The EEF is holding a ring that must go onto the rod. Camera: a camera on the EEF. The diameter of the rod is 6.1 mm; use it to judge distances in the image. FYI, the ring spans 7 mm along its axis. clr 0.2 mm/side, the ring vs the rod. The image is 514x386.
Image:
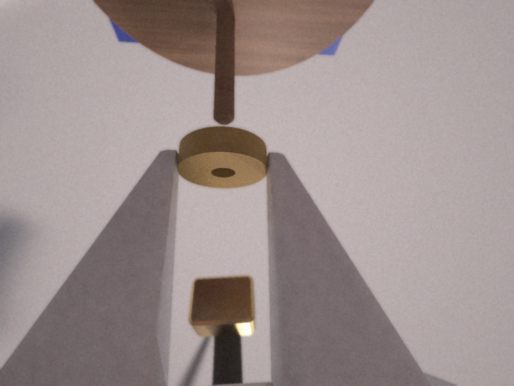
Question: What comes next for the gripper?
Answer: It's lined up and straight, so push it straight on.
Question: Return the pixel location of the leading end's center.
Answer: (223, 149)
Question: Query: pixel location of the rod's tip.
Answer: (223, 121)
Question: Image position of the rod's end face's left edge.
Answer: (217, 121)
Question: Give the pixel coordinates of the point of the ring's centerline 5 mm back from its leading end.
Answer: (223, 165)
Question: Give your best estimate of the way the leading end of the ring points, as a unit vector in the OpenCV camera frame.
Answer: [-0.02, -0.94, 0.34]
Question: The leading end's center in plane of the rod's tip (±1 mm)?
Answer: no
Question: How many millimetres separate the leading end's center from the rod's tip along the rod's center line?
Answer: 9.0 mm
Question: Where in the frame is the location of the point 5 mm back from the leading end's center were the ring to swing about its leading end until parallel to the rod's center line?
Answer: (223, 165)
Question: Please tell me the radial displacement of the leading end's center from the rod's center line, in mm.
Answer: 0.1 mm
